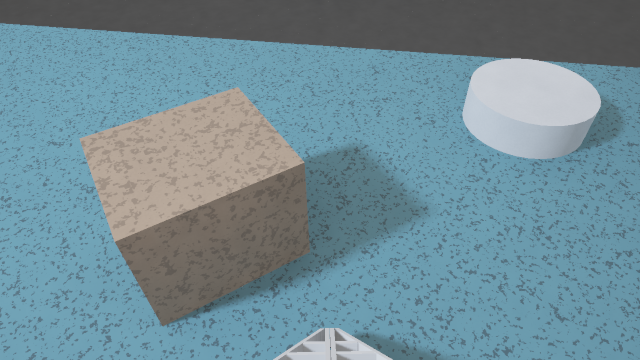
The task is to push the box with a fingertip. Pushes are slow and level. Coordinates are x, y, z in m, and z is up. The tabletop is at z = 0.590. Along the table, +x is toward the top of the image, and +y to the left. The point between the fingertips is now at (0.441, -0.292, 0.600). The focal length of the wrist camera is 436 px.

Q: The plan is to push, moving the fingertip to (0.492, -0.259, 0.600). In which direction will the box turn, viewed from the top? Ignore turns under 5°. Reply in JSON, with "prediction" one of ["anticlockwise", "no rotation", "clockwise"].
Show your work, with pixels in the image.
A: The push goes from (329, 336) to (252, 227).
In the image, it goes mostly up.
The center of mass is at (202, 199). Projected to the push's height, it's at (210, 225).
The push's line passes right of the center of mass.
Pushing up, right of the center of mass, turns it counterclockwise.
Answer: {"prediction": "anticlockwise"}

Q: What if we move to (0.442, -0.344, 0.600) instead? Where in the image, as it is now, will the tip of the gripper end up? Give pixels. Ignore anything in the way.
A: (472, 333)

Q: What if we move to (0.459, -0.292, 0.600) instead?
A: (328, 294)
